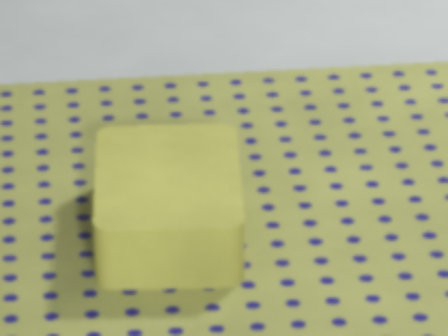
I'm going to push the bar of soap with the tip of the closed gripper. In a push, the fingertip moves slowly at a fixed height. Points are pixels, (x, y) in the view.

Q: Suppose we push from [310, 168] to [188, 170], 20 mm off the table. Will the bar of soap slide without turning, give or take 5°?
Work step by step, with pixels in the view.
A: In the view, it goes mostly left.
The center of mass is at [168, 203]. Projected to the push's height, it's at [167, 184].
The push's line passes above the center of mass.
Pushing left, above the center of mass, turns it counterclockwise.
Answer: No
